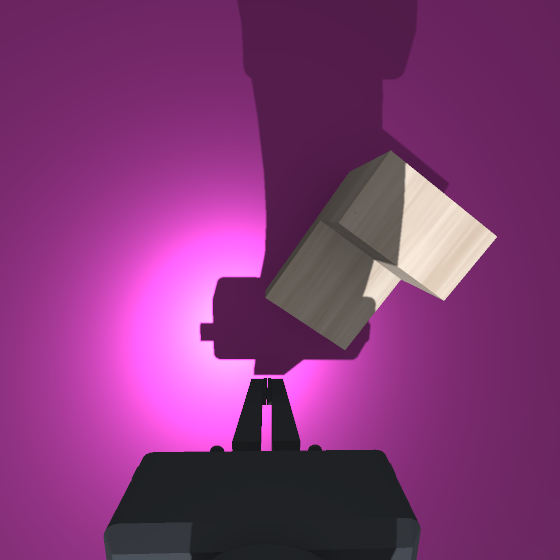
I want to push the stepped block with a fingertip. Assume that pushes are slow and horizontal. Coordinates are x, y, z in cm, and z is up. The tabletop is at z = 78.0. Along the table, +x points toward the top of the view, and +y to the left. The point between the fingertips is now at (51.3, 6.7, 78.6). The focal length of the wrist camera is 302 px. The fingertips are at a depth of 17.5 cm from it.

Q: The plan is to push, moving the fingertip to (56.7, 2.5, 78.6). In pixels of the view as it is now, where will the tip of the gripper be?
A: (343, 290)

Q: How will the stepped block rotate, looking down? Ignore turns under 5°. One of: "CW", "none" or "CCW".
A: CCW

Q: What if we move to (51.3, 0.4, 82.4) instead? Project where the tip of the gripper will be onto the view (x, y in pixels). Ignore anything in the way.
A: (403, 423)

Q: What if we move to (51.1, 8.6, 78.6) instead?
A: (235, 384)
